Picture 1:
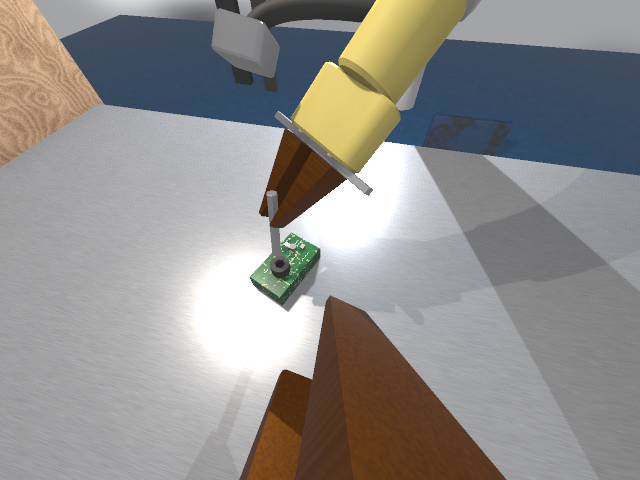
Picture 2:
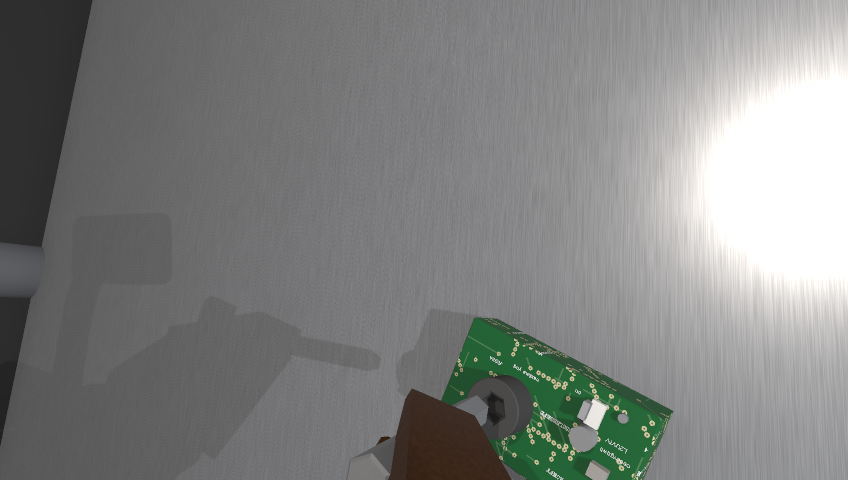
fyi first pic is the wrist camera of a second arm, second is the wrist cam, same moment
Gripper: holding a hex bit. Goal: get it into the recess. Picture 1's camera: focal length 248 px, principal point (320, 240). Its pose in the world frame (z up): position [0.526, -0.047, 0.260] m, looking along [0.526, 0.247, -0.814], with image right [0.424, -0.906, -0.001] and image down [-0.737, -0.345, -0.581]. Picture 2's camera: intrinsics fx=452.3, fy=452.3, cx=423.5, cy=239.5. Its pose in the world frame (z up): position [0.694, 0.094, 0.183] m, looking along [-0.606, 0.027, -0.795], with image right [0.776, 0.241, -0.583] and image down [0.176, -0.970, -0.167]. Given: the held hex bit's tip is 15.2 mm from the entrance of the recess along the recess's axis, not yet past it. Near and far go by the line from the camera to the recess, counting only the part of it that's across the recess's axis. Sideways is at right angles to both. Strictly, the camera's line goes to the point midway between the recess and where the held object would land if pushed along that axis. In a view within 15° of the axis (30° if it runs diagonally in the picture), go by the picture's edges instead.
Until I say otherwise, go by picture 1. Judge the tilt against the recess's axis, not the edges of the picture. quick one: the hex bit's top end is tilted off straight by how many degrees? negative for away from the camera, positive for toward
-11°
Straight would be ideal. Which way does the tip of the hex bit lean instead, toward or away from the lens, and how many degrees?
Toward the lens, 11°
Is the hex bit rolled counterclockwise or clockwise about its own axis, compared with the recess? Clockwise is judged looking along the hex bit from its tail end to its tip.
Clockwise
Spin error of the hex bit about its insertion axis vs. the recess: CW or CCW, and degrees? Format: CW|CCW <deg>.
CW 15
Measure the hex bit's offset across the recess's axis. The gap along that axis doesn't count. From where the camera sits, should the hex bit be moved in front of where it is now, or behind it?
in front
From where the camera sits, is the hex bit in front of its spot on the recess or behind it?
behind
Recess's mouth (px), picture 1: (279, 263)
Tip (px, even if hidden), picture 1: (276, 254)
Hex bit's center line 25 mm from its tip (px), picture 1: (275, 235)
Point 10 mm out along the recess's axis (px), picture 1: (278, 258)
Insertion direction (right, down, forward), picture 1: [0.00, 0.58, 0.81]
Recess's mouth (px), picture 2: (491, 408)
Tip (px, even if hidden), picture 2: (474, 410)
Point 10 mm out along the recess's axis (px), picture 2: (477, 412)
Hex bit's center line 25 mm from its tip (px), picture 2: (449, 427)
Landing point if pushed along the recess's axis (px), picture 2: (496, 404)
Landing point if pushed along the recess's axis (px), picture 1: (278, 261)
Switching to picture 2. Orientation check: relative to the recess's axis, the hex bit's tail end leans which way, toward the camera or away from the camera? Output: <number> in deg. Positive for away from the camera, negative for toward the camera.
-12
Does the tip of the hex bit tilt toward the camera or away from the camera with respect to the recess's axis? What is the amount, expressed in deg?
12° away
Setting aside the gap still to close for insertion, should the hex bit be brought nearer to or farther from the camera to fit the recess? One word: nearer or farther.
farther
